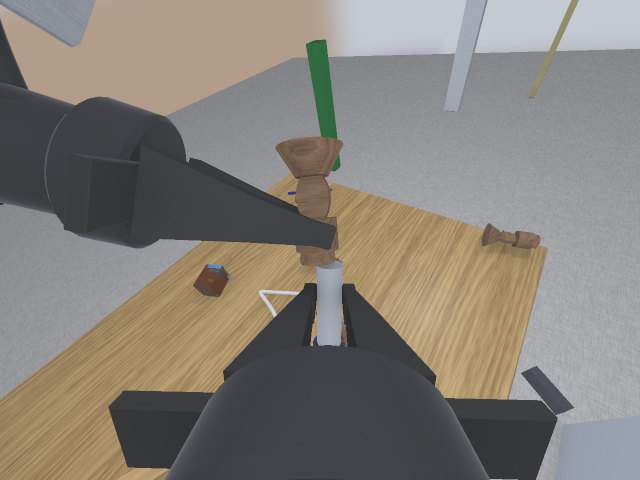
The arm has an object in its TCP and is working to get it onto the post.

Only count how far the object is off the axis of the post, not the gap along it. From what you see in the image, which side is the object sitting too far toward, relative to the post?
The left

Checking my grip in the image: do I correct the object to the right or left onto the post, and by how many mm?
Right, 7.2 mm

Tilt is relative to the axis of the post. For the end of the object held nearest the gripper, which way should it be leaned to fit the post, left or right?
right

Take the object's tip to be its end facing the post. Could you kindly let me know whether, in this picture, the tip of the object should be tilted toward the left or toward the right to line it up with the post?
The tip should be tilted toward the left.

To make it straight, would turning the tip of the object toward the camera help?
No
